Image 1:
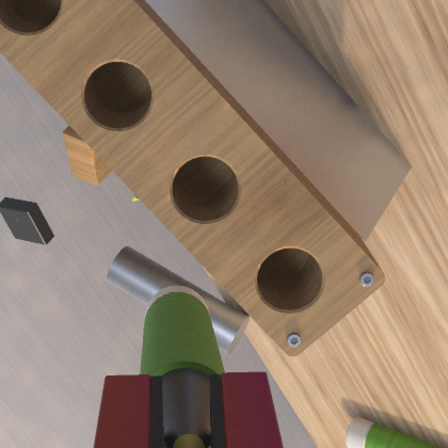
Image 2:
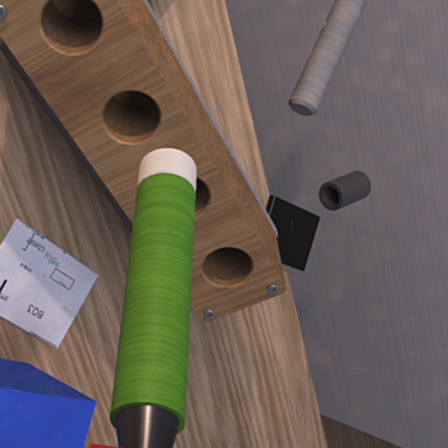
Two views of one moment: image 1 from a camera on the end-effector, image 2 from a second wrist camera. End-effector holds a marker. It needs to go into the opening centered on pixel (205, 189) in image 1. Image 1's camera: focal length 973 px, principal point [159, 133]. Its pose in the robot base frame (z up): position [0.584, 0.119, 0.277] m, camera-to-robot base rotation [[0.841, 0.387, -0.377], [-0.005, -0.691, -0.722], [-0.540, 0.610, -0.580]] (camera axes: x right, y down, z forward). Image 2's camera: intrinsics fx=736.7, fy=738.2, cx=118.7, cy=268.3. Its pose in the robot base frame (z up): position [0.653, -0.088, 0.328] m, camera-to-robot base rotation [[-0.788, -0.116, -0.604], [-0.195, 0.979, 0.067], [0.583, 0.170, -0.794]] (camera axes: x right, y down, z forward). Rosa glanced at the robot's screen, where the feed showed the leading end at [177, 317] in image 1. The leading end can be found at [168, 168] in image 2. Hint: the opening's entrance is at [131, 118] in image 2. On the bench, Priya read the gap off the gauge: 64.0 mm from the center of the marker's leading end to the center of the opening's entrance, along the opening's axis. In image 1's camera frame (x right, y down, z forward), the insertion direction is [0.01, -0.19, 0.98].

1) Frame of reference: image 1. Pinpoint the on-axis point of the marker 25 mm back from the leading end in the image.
[178, 336]

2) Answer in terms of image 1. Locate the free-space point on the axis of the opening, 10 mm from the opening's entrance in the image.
[206, 197]

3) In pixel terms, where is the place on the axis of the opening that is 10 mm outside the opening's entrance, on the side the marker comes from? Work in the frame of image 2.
[130, 130]

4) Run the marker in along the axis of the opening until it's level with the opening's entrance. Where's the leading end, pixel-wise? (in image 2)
[167, 77]

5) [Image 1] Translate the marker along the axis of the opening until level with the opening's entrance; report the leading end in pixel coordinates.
[176, 245]

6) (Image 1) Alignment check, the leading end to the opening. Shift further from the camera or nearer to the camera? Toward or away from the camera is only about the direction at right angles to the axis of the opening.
Nearer

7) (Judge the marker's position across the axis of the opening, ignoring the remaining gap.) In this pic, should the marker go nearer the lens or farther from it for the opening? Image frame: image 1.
Nearer

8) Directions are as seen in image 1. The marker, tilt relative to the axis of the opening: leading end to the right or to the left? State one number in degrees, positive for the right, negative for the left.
-1

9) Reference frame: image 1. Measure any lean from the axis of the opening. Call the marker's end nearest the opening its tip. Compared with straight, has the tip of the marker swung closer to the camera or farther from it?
farther

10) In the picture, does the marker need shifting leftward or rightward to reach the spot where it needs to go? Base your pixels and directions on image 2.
It needs shifting leftward.

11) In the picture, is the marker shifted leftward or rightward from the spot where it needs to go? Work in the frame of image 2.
It's shifted rightward.

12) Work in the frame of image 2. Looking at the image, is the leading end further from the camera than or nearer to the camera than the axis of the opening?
Nearer

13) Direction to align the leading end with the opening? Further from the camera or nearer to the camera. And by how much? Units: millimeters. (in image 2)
17 mm further
